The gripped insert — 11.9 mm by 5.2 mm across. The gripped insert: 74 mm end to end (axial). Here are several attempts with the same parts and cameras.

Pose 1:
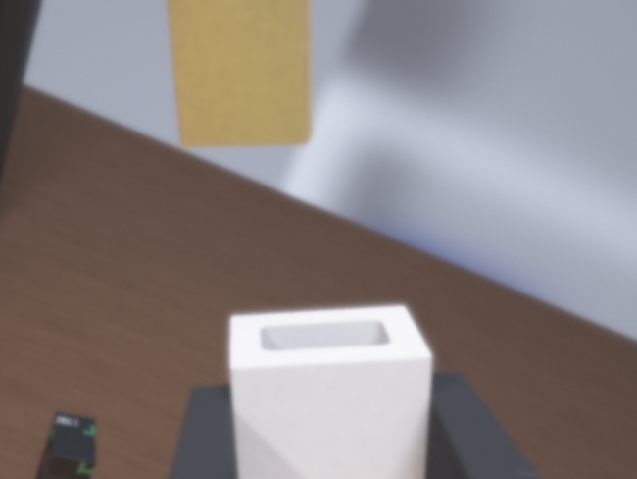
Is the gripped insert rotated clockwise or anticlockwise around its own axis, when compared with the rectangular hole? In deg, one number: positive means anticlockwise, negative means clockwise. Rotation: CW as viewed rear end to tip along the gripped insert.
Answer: -12

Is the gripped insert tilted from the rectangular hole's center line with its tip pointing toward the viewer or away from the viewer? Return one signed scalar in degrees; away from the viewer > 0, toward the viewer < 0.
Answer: +2

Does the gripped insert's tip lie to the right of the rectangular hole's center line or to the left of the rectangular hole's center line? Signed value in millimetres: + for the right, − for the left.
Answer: -7

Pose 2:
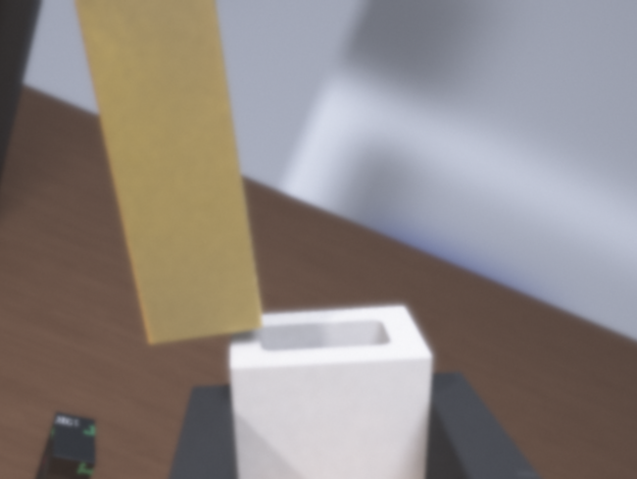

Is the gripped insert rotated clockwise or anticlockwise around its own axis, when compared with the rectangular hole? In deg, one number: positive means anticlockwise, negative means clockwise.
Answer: 0

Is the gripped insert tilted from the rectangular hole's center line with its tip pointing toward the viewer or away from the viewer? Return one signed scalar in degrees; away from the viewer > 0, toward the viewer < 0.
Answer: -2

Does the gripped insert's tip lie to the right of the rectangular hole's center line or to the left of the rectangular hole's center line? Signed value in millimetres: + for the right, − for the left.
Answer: -12

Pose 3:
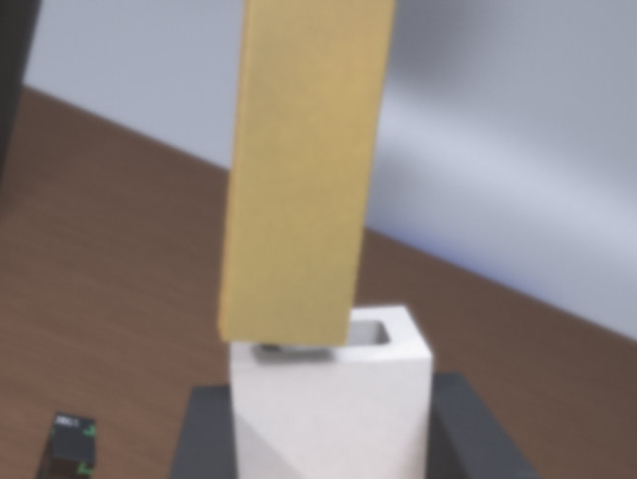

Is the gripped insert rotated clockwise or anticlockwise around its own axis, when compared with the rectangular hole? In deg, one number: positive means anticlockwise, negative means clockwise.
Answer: +5

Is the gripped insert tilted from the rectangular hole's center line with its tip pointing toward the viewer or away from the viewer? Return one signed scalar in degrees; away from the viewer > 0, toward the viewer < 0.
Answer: -6

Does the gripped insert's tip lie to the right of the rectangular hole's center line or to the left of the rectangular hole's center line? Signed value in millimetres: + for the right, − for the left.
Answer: -4

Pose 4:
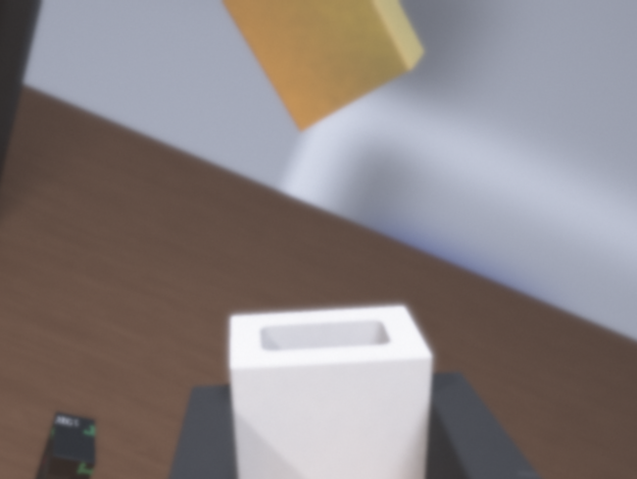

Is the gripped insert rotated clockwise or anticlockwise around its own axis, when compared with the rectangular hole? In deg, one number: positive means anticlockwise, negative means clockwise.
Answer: -27

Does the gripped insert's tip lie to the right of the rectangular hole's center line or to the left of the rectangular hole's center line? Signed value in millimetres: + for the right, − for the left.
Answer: +4

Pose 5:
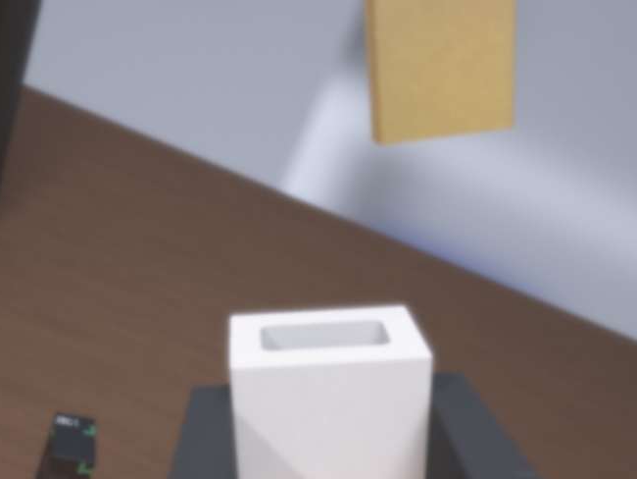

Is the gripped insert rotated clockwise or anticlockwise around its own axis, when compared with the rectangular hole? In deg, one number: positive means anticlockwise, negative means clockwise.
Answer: 0

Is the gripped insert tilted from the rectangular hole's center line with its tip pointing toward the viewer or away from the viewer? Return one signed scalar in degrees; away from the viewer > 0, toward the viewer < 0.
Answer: -3

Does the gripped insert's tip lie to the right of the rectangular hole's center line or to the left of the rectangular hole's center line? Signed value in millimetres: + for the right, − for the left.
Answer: +11
